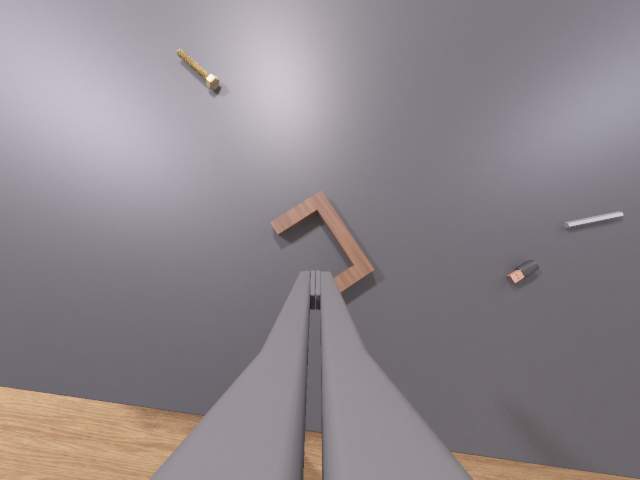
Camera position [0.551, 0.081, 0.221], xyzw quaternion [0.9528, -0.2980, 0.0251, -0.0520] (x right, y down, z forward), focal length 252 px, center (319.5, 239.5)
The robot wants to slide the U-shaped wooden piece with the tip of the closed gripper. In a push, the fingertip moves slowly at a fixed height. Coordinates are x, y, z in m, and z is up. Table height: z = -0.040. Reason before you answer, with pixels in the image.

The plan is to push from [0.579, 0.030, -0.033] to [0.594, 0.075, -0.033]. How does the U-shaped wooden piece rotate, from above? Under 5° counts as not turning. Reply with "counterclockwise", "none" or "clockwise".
Center of mass: [328, 242]
Path: [368, 294] to [353, 249]
Looking along the push, its line passes 0.022 m right of the center of mass.
Pushing on the right turns it counterclockwise.
Answer: counterclockwise
